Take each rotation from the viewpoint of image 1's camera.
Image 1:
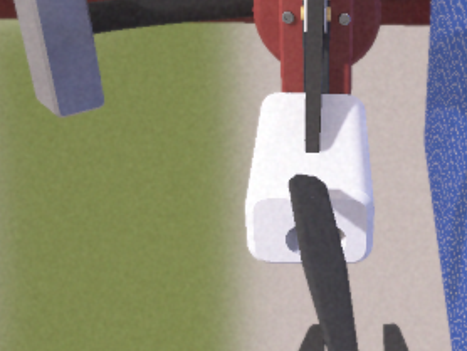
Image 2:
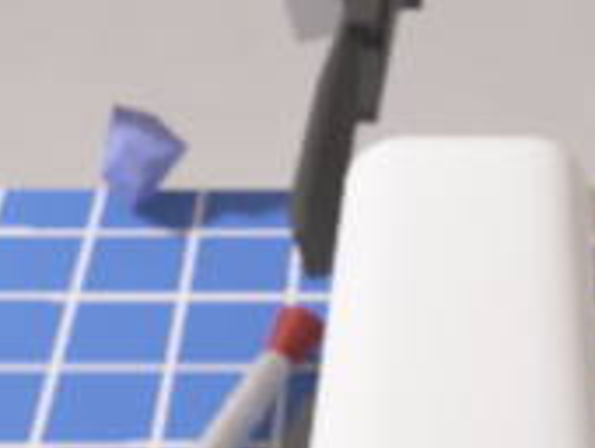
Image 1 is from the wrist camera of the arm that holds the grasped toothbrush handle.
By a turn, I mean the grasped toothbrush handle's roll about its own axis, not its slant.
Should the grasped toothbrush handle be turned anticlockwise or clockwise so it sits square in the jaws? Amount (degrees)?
Anticlockwise, 15°
